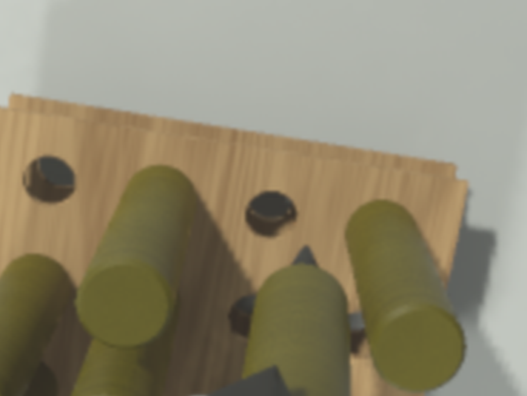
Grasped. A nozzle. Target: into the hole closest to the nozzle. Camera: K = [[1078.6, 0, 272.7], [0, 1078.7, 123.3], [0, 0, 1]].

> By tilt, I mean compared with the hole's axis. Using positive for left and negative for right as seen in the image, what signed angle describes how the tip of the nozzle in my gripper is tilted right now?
-3°
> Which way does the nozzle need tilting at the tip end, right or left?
Left
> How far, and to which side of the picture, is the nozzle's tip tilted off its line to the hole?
3° to the right
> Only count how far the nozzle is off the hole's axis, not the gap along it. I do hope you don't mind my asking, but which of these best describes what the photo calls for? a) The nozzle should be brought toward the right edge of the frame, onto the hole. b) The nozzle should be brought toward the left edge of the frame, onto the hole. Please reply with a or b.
b
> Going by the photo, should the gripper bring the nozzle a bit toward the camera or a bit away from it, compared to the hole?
A bit away from the camera, 1.4 mm.
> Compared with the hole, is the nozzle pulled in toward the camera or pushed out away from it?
Pulled in
